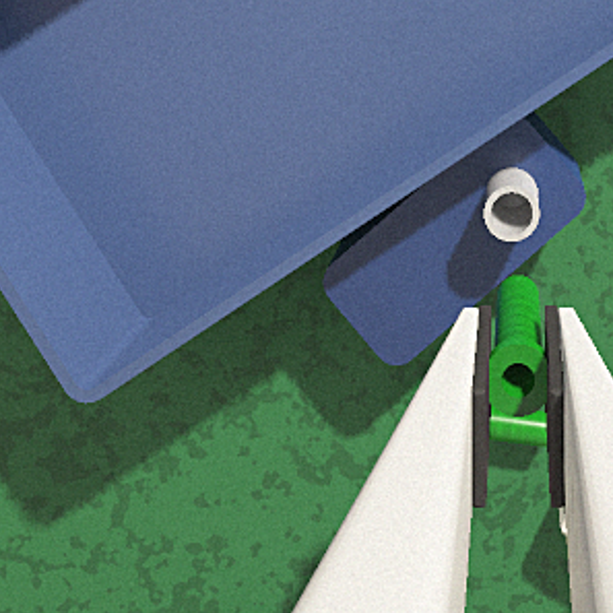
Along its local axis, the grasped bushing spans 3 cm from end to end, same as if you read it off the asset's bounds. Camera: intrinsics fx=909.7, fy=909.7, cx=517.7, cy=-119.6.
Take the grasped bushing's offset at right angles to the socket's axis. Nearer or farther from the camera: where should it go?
nearer
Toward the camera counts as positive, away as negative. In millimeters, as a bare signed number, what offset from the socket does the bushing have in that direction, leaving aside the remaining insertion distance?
-3
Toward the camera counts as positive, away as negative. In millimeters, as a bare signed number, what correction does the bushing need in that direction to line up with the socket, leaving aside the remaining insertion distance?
3
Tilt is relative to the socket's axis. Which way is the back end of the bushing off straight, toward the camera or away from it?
Toward the camera, by 3°.
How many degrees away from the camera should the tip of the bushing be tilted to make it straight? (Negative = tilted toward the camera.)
-3°
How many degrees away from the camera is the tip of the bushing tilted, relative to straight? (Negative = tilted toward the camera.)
3°
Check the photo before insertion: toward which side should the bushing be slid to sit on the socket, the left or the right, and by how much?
The left, 1 mm
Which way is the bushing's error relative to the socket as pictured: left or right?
Right
